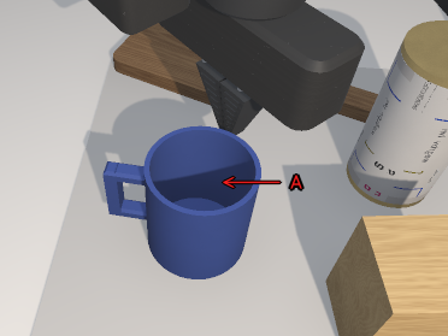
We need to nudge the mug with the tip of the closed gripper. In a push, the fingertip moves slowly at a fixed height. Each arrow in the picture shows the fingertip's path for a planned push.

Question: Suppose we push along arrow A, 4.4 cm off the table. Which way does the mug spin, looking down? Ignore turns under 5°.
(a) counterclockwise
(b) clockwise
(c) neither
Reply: a
